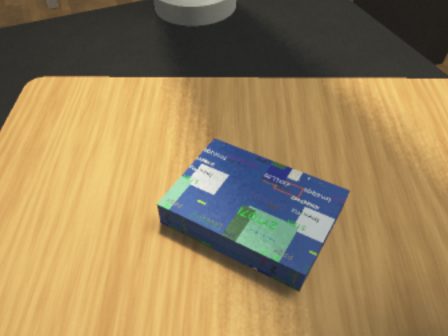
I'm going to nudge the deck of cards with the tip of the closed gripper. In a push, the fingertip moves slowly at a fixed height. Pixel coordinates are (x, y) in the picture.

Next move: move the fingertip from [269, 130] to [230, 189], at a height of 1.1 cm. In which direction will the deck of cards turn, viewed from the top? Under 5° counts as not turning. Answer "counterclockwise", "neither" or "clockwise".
counterclockwise

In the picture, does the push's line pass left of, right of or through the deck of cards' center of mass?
Left of it

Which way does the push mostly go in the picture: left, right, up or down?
down
